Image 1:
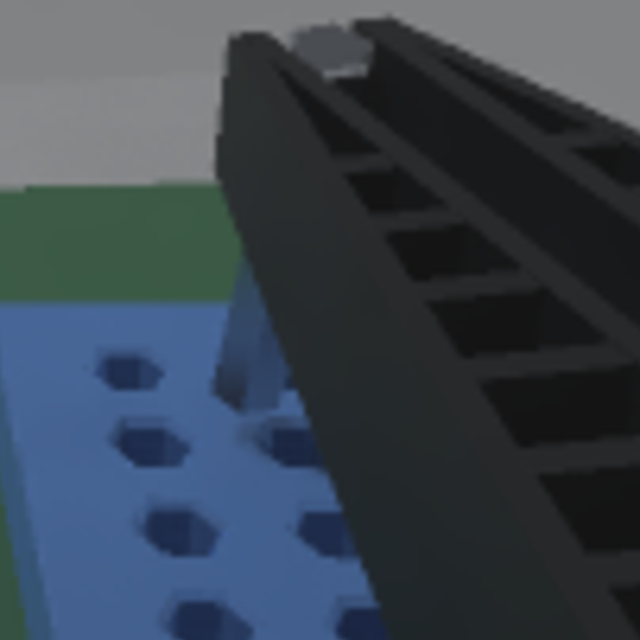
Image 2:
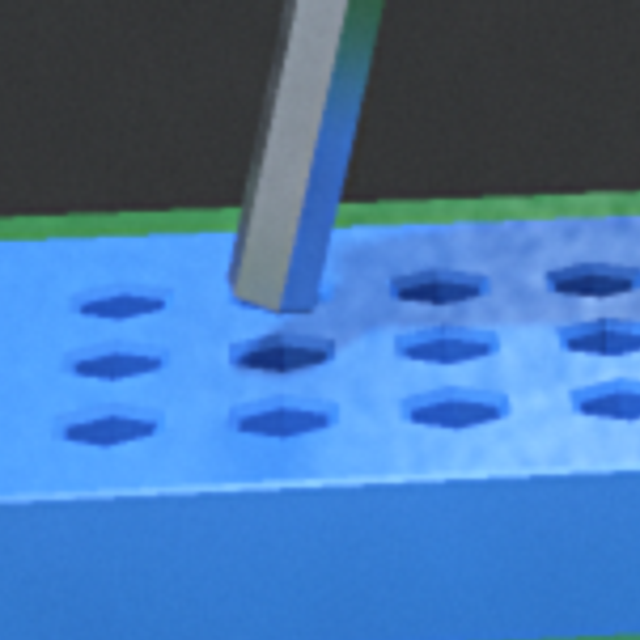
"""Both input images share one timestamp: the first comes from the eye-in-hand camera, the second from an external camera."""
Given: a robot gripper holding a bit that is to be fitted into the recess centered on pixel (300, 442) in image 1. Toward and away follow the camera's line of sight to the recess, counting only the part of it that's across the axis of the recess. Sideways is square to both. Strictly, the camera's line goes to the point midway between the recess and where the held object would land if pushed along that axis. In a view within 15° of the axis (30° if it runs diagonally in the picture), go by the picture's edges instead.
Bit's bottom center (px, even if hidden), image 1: (246, 390)
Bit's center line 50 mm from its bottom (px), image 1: (326, 59)
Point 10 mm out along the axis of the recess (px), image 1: (311, 370)
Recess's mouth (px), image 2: (282, 352)
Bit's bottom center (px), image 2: (269, 299)
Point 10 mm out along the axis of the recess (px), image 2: (272, 240)
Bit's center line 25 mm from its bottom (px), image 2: (332, 13)
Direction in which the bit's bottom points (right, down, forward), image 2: [-0.29, 0.84, 0.46]
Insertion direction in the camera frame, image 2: [-0.01, 0.87, 0.50]
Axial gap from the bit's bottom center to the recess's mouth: 6.9 mm
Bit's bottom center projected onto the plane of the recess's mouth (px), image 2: (275, 376)
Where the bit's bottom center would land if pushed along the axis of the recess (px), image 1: (240, 438)
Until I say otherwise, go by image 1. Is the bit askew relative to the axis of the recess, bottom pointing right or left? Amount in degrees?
Left, 4 degrees
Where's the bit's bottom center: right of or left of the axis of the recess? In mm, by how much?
Left, 6.1 mm
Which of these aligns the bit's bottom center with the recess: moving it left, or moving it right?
Right
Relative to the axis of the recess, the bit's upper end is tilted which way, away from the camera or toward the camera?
Toward
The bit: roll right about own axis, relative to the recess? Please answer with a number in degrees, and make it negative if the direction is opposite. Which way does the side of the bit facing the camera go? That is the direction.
10
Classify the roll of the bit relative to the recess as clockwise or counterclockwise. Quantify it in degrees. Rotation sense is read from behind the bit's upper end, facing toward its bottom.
Counterclockwise, 10 degrees
